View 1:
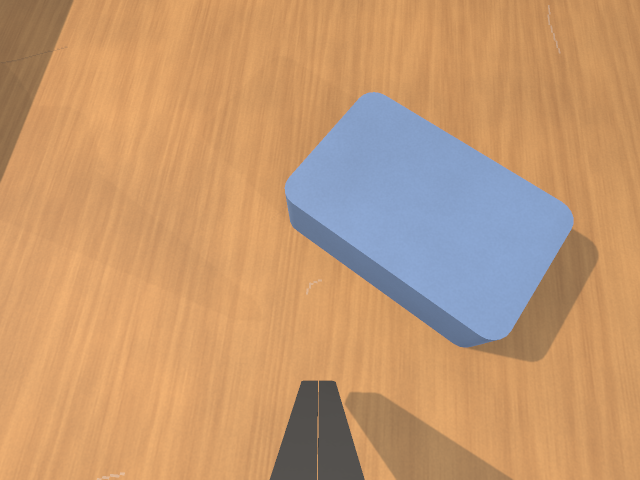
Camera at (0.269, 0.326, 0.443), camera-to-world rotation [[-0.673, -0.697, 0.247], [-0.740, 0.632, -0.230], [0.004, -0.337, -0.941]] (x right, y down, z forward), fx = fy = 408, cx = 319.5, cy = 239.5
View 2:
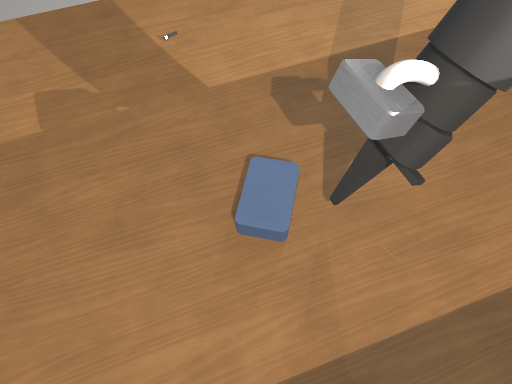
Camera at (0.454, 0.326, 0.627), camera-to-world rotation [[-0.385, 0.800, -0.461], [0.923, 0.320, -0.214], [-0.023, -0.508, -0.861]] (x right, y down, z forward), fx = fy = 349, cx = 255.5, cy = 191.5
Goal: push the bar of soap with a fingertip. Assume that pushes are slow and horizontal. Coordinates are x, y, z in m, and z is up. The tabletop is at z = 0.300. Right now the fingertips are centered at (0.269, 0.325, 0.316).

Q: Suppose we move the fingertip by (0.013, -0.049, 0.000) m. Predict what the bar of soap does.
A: It slides along with almost no turn.
